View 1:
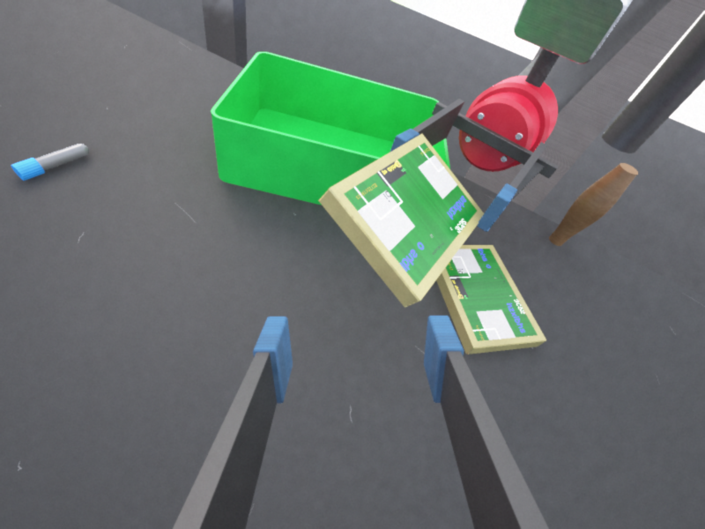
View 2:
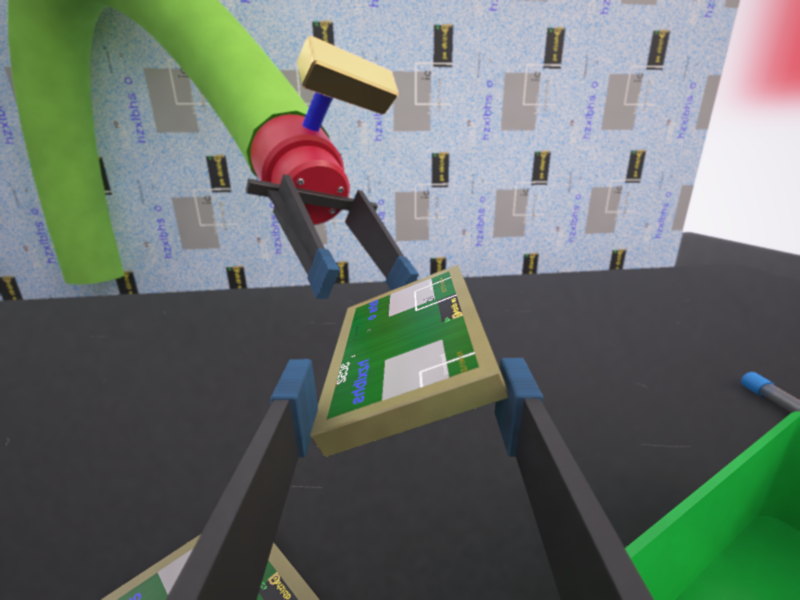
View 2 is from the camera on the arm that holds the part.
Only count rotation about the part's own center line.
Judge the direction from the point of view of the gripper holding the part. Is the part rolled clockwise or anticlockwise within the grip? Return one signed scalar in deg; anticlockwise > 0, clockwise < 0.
23
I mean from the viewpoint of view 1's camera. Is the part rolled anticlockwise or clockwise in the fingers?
clockwise
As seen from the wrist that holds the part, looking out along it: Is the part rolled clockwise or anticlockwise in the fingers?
anticlockwise
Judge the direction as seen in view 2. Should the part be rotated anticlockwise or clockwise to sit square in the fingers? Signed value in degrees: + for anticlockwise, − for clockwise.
-23
